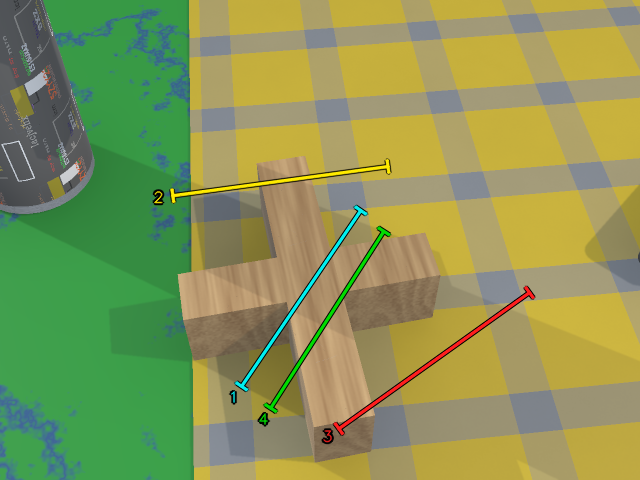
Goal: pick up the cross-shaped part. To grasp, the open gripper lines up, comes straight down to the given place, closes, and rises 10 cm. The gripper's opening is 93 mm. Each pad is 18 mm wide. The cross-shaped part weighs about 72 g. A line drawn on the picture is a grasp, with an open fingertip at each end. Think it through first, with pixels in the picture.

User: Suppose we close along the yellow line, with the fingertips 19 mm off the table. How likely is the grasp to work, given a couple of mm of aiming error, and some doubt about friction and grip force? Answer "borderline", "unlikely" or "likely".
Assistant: Open fingertips: (172, 195) and (387, 166)
Way in: clear.
The fingers overlap it by 11 mm from their tips.
Width at the pads: 20 mm
Once gripped, the pads press on it head-on.
Weight: about 72 g
Center of mass: (309, 296), 56 mm horizontally from the middle of where it's gripped
The pads can hold that.
Answer: likely
